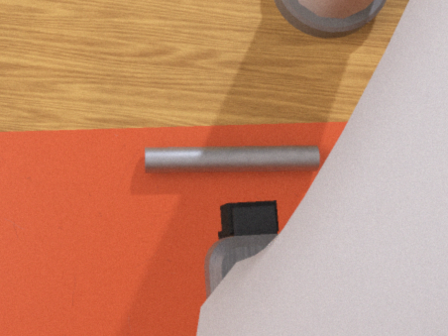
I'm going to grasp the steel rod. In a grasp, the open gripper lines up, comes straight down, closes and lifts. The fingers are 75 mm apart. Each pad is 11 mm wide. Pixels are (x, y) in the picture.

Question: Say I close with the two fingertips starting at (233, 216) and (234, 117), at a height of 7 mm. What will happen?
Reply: It's held firmly, and lifts cleanly.
